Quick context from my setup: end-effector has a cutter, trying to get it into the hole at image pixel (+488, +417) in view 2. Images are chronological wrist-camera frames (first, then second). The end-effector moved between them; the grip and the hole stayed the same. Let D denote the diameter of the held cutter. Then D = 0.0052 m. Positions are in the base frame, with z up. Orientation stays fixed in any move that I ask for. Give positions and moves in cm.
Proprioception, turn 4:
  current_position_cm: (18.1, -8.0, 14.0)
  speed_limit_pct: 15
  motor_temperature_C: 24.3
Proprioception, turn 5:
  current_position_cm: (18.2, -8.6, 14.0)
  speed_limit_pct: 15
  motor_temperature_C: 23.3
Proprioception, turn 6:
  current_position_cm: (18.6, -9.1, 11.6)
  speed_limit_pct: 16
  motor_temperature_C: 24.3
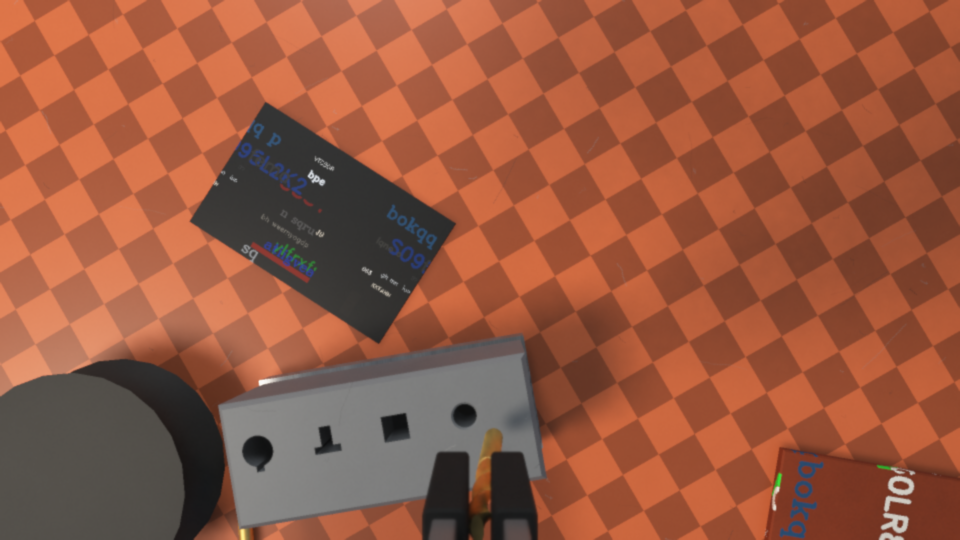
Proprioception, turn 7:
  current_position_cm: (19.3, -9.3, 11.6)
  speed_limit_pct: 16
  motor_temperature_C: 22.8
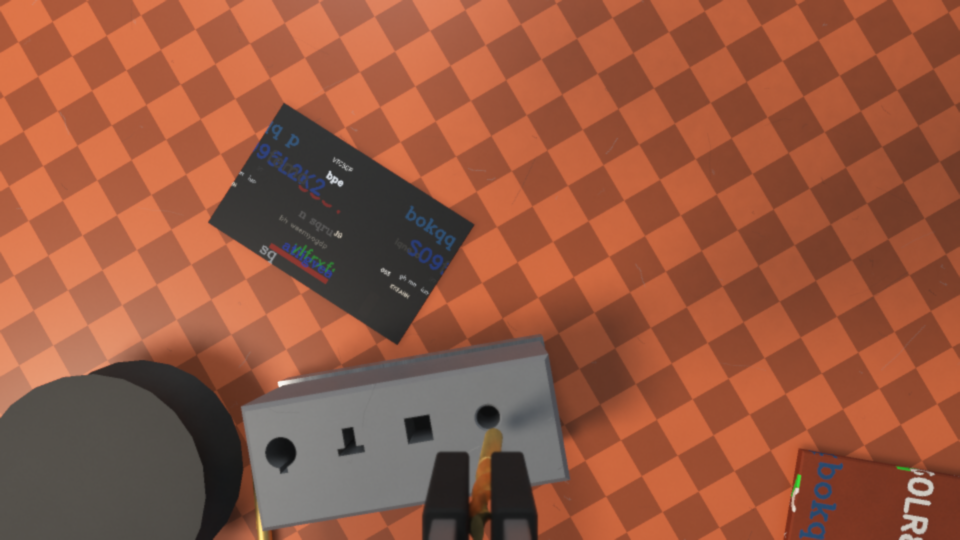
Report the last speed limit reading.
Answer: 16%
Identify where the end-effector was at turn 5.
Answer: (18.2, -8.6, 14.0)
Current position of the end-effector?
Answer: (19.3, -9.3, 11.6)
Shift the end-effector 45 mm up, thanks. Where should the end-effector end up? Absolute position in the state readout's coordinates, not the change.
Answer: (19.3, -9.3, 16.1)
